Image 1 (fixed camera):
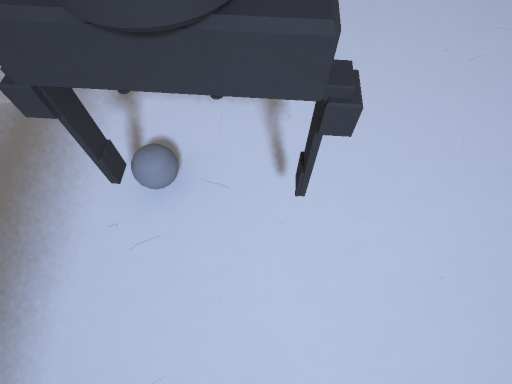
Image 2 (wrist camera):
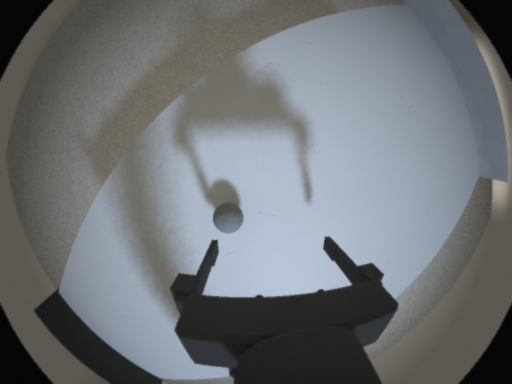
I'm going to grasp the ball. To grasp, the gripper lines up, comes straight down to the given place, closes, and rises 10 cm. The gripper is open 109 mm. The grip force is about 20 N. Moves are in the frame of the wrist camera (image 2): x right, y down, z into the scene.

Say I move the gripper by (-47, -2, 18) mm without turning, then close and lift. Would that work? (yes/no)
no

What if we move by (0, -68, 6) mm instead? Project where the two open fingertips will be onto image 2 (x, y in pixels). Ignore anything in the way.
(218, 177) and (323, 177)
